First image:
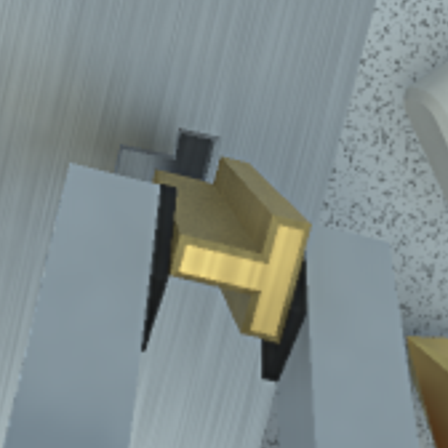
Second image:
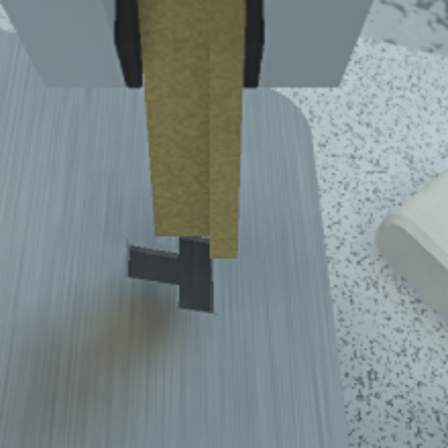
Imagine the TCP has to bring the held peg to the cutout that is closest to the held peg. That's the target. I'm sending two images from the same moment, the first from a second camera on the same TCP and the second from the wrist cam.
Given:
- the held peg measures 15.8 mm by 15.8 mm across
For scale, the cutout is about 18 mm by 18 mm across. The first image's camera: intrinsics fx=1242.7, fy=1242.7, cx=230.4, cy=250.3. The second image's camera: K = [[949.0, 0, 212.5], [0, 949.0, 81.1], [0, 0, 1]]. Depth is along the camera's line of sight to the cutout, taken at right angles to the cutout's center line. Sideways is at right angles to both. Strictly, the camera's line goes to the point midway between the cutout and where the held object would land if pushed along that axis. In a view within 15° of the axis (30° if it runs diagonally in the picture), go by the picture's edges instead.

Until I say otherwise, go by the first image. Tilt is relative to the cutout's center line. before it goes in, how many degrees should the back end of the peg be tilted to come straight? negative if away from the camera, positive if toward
-16.8°
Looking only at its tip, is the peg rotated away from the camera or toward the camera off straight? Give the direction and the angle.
Away from the camera, 16.8°
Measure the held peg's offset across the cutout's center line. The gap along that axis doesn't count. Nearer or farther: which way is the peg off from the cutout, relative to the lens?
Farther
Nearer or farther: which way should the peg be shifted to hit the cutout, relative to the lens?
Nearer
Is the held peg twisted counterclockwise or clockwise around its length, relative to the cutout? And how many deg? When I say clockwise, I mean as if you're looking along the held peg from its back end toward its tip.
clockwise, 1.0°
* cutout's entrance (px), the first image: (163, 178)
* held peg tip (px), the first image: (194, 194)
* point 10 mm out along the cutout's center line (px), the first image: (182, 188)
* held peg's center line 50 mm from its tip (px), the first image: (221, 243)
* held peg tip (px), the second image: (196, 227)
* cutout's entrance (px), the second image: (172, 265)
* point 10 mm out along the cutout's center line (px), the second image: (186, 237)
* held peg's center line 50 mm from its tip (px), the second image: (192, 38)
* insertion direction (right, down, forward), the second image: [-0.30, 0.67, 0.68]
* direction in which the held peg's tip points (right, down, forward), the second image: [0.00, 0.70, 0.71]
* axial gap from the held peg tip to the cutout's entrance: 13.9 mm
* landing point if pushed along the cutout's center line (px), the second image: (176, 265)
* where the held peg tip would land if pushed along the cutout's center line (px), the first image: (167, 179)
